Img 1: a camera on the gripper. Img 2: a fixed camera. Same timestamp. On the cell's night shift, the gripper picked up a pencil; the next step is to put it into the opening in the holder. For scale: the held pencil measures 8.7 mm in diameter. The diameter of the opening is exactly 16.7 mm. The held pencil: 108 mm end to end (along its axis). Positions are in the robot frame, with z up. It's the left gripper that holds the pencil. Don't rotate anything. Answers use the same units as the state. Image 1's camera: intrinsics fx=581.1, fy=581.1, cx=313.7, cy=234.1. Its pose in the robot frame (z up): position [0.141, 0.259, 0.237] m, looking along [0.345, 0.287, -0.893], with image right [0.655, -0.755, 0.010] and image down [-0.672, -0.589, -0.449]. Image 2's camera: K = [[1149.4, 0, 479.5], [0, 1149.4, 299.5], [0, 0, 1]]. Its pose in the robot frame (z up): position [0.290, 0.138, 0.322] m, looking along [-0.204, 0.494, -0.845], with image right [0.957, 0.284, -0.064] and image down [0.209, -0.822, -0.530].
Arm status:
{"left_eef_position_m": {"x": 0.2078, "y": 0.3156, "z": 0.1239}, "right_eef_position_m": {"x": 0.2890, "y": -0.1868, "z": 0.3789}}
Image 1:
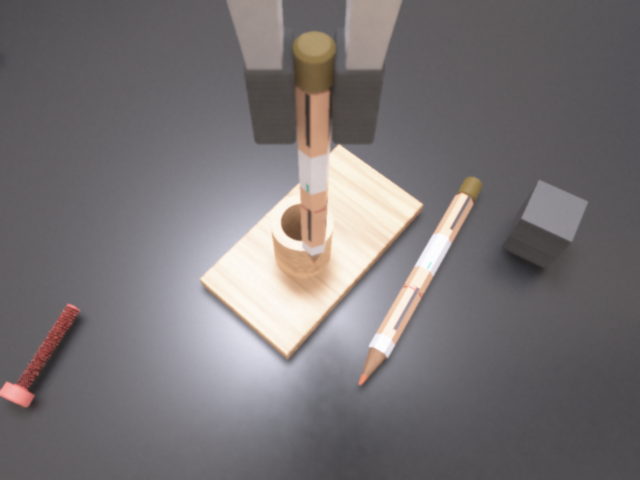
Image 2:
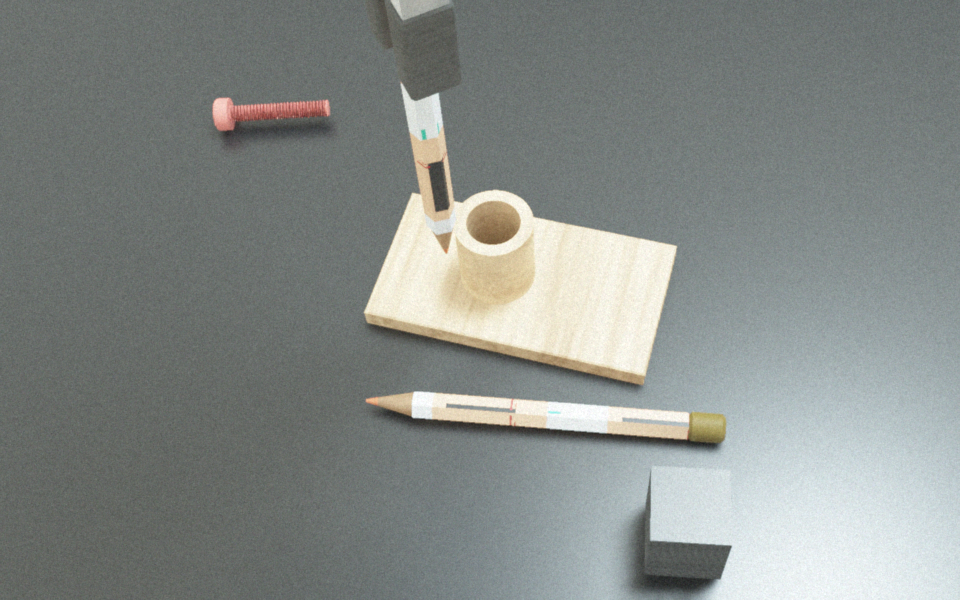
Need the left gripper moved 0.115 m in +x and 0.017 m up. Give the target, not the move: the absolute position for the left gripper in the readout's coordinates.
{"x": 0.3228, "y": 0.3156, "z": 0.1409}
